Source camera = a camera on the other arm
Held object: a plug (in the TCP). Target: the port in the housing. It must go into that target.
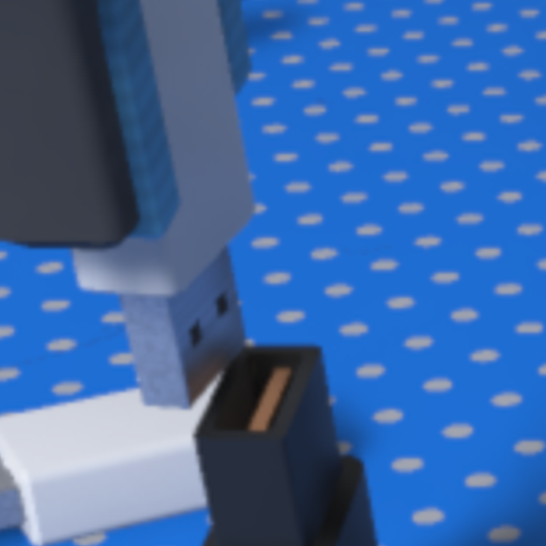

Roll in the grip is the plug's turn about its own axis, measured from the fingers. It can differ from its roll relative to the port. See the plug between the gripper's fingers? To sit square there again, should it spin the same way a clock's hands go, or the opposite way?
It should spin the opposite way to a clock's hands, by 10°.
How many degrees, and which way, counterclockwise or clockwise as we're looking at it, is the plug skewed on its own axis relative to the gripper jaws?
10 degrees clockwise
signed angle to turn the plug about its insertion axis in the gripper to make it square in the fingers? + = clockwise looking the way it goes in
-10°
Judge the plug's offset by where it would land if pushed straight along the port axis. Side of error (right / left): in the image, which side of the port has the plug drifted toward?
Left
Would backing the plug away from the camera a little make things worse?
Yes
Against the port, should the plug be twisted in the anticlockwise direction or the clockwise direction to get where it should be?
anticlockwise
